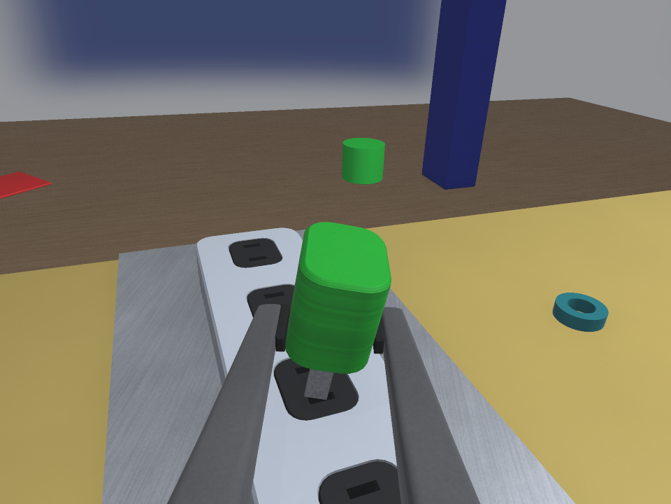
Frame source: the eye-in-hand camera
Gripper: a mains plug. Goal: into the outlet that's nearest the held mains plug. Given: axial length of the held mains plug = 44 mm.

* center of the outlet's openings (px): (314, 382)
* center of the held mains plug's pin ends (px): (316, 380)
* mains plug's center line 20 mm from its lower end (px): (328, 327)
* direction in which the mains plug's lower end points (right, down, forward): [-0.19, 0.85, 0.50]
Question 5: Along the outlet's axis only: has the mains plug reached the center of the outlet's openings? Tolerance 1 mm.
yes
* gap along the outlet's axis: 1 mm
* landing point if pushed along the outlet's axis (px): (316, 382)
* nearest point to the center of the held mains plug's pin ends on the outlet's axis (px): (314, 380)
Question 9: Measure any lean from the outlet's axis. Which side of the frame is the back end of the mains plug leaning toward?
Right
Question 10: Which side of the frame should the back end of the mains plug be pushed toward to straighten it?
Left
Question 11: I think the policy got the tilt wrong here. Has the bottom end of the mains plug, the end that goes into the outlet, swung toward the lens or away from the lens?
away
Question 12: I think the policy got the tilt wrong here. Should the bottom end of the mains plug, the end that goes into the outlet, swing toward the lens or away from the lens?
toward
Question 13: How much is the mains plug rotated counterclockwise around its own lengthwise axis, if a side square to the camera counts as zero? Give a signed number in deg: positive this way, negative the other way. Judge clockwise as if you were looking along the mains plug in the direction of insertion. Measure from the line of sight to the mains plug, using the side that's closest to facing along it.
7
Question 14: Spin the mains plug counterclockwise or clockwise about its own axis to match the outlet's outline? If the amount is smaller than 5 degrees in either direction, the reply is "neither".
counterclockwise
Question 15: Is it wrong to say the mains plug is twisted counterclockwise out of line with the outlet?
Yes
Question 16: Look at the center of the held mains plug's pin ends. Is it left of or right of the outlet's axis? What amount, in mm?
0 mm
